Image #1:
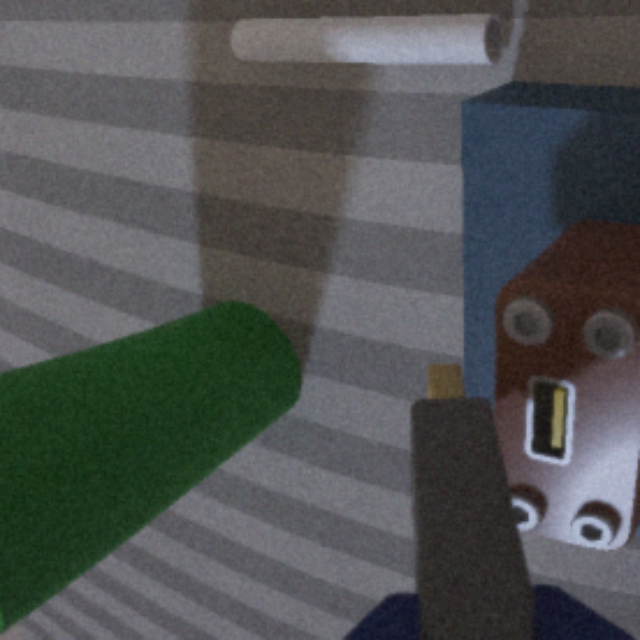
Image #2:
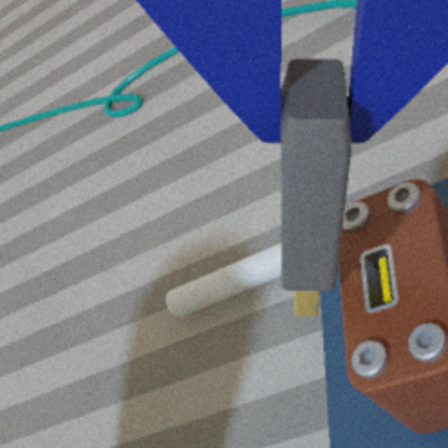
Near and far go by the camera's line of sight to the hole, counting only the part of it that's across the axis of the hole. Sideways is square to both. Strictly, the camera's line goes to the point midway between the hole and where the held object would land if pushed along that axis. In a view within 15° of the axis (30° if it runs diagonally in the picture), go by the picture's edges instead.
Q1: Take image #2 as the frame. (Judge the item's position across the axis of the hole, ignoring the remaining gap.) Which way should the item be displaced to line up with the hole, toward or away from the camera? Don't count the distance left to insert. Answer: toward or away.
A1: toward
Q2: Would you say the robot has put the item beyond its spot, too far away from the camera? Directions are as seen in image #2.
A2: Yes
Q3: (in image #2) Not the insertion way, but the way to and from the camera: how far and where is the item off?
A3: 9.6 mm too far from the camera
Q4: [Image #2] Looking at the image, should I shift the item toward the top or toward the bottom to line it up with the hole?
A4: Shift it toward the top of the image.
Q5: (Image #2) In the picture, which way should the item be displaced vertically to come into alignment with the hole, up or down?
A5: Up
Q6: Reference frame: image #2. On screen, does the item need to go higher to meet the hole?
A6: Yes
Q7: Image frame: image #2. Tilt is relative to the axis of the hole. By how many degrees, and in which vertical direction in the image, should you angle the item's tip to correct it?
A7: 26° up
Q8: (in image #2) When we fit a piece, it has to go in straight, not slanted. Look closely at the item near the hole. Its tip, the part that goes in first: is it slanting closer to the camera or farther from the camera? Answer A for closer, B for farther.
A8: B
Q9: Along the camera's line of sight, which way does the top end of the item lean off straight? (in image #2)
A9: Toward the camera
